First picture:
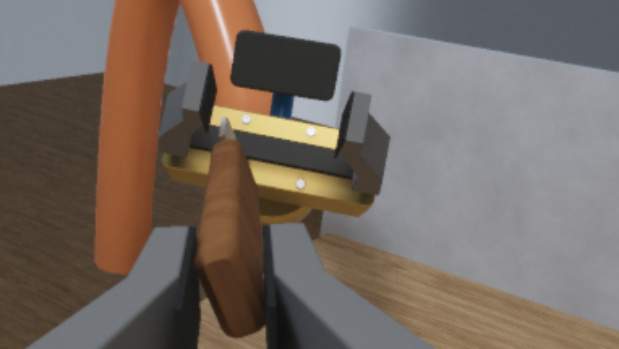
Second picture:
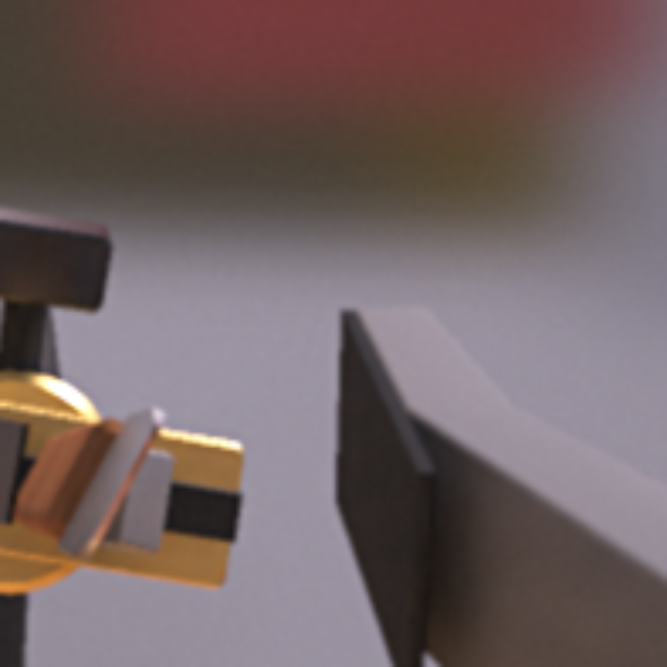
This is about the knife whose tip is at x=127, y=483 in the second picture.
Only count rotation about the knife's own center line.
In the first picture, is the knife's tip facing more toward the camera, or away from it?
away
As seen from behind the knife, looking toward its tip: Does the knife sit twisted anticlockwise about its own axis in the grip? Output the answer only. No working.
yes
